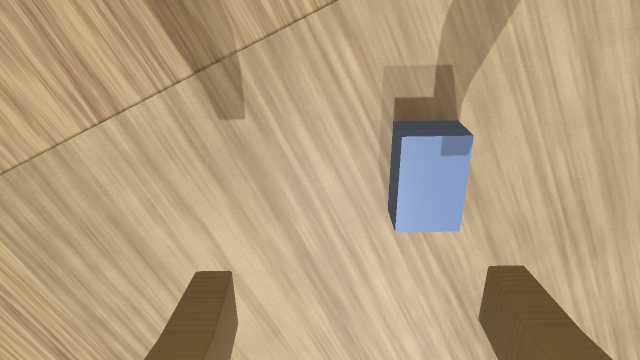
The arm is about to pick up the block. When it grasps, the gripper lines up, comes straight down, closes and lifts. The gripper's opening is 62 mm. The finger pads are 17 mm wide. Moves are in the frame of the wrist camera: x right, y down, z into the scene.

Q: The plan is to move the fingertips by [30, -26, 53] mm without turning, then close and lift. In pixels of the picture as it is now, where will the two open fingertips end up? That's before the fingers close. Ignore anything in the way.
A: [342, 188] and [508, 185]

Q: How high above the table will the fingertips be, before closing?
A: 10 mm

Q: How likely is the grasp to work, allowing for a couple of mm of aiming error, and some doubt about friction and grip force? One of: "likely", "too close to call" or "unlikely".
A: likely

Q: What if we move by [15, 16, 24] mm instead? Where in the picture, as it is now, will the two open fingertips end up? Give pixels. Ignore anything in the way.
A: [300, 329] and [501, 325]

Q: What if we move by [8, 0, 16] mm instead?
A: [273, 283] and [489, 279]

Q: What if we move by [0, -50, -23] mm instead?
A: [211, 74] and [528, 69]

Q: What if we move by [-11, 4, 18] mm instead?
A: [209, 295] and [421, 291]

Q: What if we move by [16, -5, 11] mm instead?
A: [300, 268] and [524, 263]

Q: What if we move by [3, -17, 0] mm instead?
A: [247, 231] and [495, 227]
